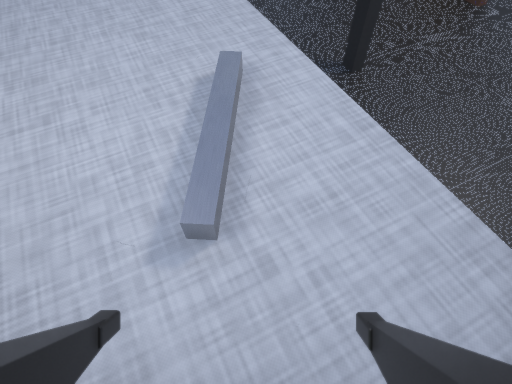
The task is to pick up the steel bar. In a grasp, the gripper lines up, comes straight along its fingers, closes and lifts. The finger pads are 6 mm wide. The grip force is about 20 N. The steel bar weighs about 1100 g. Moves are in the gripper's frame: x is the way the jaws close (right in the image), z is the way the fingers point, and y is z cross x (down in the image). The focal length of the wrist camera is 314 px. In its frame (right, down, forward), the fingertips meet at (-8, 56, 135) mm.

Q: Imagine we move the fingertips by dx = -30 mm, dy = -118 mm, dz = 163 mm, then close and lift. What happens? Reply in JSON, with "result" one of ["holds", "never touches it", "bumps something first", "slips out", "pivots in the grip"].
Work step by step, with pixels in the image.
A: Open fingertips: (166, 127) and (272, 126)
Their height above the table: 15 mm
Way in: clear.
The fingers overlap it by 14 mm from their tips.
Width at the pads: 25 mm
Once gripped, the pads press on it head-on.
Weight: about 1100 g
Center of mass: (218, 128)
The pads can hold that.
Answer: {"result": "holds"}

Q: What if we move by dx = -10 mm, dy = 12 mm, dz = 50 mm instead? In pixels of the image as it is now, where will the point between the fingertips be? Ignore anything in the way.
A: (227, 307)

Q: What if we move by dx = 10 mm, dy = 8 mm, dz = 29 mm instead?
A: (261, 313)

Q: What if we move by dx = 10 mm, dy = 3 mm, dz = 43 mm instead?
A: (260, 296)

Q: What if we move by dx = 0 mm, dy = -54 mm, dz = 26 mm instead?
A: (241, 194)

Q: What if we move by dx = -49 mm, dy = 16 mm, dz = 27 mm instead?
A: (146, 329)

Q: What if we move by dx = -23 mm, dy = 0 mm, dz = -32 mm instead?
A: (160, 360)

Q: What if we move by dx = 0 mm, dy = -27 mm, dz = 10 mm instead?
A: (239, 254)

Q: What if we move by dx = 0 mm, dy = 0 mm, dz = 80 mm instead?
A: (246, 273)
